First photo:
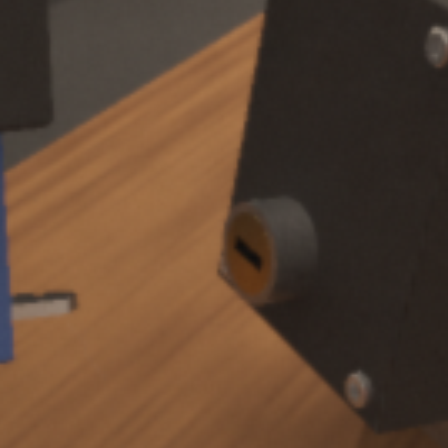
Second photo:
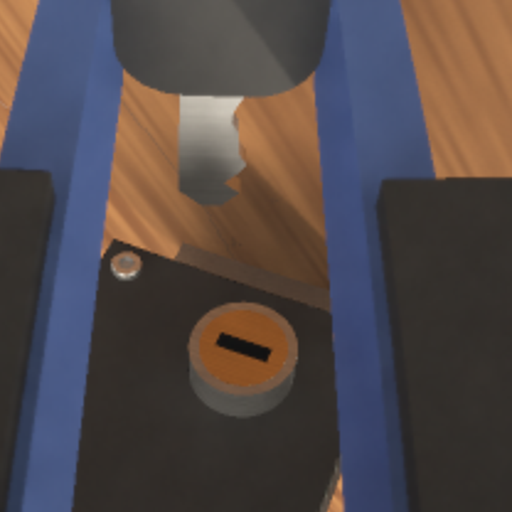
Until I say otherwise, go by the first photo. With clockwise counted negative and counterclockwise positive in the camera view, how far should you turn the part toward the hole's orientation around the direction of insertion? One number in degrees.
-21.0°
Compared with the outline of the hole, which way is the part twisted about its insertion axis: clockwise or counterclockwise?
It's twisted counterclockwise.
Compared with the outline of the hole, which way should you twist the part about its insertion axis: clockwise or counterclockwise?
Twist it clockwise.
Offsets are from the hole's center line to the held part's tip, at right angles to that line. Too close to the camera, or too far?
Too close.
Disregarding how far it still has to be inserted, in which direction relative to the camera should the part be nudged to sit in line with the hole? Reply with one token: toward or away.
away
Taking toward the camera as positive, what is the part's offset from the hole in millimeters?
5.1 mm
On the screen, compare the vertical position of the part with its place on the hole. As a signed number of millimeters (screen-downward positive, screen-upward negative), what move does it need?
-3.4 mm
